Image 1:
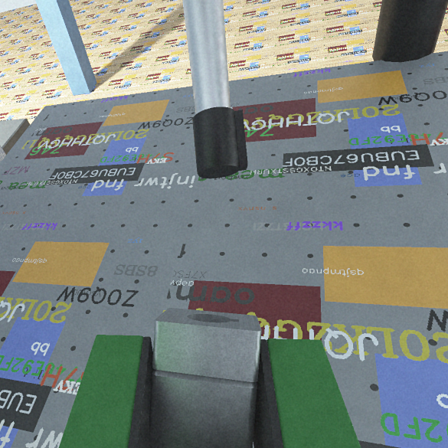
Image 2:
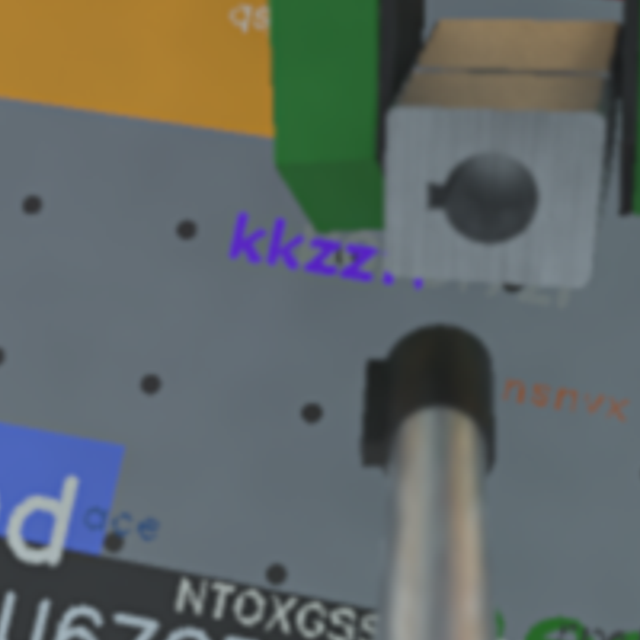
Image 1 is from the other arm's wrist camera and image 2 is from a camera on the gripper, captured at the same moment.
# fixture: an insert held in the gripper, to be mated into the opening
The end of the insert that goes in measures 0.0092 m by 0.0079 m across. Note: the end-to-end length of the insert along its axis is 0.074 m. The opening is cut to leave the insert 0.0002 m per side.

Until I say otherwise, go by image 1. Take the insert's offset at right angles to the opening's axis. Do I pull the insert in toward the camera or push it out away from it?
Pull it in toward the camera, 1.5 mm.
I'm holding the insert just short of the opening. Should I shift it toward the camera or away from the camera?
I should shift it toward the camera.
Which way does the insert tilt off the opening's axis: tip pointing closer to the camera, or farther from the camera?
closer
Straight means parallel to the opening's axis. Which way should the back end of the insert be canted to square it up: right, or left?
It should be canted right.
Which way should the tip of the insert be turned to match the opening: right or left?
Left
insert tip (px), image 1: [218, 172]
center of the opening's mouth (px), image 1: [209, 317]
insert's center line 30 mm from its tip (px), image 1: [204, 17]
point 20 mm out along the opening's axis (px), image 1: [216, 210]
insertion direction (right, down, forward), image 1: [-0.05, 1.00, 0.07]
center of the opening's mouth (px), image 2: [489, 199]
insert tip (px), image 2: [438, 368]
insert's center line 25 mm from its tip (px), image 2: [436, 594]
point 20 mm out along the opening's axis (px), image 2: [453, 305]
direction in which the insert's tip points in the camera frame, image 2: [0.13, -0.69, 0.71]
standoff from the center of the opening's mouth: 27.1 mm
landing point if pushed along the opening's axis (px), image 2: [489, 215]
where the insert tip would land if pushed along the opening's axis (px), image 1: [209, 316]
